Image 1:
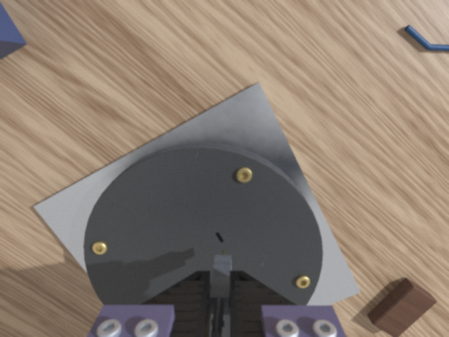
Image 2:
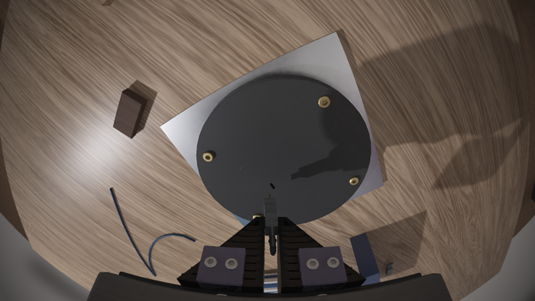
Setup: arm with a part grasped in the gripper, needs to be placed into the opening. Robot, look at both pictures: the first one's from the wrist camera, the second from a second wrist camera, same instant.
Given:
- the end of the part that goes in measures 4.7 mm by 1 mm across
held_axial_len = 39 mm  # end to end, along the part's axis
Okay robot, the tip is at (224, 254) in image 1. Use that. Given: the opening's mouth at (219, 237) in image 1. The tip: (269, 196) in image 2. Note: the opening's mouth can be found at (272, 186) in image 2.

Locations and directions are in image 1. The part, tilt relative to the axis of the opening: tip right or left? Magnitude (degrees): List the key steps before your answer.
Tip at (224, 254)
30 mm back along its center line: (218, 314)
If it were straight, that would be at (223, 310)
The difference has a component of 4.6 px left
At about 3.21 px/mm, that's 4.6 / 3.21 = 1.4 mm
Its back end leans asin(1.4 / 30) = 3° that way, so its tip points right
Answer: 3° right
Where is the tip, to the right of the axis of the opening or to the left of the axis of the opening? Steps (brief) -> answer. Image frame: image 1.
Tip at (224, 254), opening at (219, 237)
Gap along the axis ≈ 11.0 mm
Pushed straight in, it lands at (224, 239)
Its miss has a component of 5.0 px right
Scale that way ≈ 2.27 px/mm
Offset = 5.0 / 2.27 = 2.2 mm
Answer: Right
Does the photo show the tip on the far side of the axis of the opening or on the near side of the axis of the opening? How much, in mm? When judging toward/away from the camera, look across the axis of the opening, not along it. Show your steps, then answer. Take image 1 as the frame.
Image 1: tip at (224, 254), opening at (219, 237)
Image 2: tip at (269, 196), opening at (272, 186)
Let g be the gap along the axis, d the offset away from image 1's camera, and s the offset to the right in image 1
s ≈ 2.2 mm
In image 1 it looks 6.6 mm out along the axis: 0.52 g + 0.86 d - 0.01 s = 6.6
In image 2 it looks 6.3 mm out along the axis: 0.66 g - 0.75 d - 0.05 s = 6.3
Solving: g = 10.9 mm, d = 1.1 mm
Answer: 1.1 mm to the far side
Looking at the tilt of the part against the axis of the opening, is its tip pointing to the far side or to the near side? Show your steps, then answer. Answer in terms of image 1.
If it were straight, the part would be seen about 34° from end-on
It's seen about 37° from end-on
Its back end leans 37 - 34 = 3° to the far side, so its tip points to the near side
Answer: Near side
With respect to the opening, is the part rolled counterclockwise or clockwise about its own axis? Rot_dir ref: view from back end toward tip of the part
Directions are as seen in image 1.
Clockwise
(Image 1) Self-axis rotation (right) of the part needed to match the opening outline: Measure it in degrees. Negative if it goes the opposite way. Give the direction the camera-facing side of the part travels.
-28
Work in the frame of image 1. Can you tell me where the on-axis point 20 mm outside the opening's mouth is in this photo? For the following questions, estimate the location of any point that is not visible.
(218, 265)
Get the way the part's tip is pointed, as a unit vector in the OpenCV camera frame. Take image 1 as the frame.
[0.06, -0.36, 0.93]
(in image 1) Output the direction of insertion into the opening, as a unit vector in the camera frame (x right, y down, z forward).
[0.01, -0.31, 0.95]
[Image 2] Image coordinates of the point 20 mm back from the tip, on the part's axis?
(270, 221)
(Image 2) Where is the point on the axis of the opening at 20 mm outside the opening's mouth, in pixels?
(272, 209)
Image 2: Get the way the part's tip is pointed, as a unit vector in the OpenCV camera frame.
[-0.04, -0.48, 0.88]
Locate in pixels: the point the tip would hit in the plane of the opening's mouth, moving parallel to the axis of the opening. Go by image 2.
(269, 184)
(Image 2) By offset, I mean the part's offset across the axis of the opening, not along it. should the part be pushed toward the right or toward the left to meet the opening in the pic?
toward the right
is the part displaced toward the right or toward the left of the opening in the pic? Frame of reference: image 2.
toward the left
